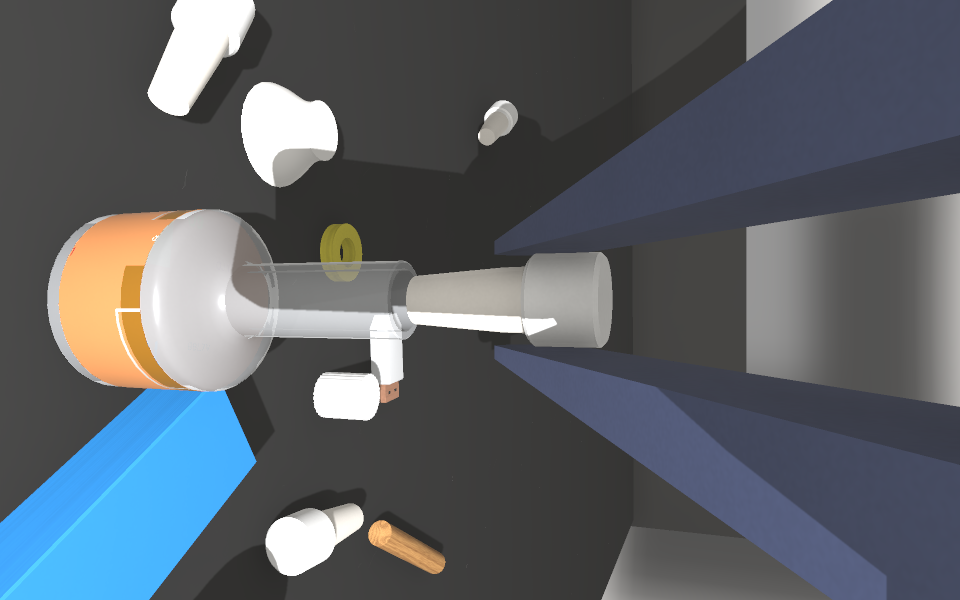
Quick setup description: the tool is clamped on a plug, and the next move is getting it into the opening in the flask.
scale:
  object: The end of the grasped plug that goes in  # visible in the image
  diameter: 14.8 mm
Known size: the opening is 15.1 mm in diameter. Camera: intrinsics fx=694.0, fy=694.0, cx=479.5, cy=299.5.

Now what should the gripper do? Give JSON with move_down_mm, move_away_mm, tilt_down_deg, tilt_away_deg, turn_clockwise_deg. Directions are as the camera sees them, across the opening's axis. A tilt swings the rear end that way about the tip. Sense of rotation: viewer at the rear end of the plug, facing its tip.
{"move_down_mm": 0.0, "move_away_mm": 0.0, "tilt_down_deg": 0, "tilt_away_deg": 0, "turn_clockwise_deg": 0}
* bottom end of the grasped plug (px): (416, 300)
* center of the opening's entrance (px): (405, 300)
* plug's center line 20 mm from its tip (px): (496, 300)
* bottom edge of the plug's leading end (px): (416, 324)
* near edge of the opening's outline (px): (390, 300)
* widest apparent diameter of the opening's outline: 63 px
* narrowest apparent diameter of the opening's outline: 28 px
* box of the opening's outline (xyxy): [390, 268, 418, 331]
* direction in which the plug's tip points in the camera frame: [-0.94, 0.00, 0.34]
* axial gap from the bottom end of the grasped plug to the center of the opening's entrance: 3.0 mm
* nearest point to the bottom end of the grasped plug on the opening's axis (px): (416, 300)
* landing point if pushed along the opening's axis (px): (405, 300)
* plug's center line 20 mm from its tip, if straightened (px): (496, 300)
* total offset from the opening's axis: 0.1 mm
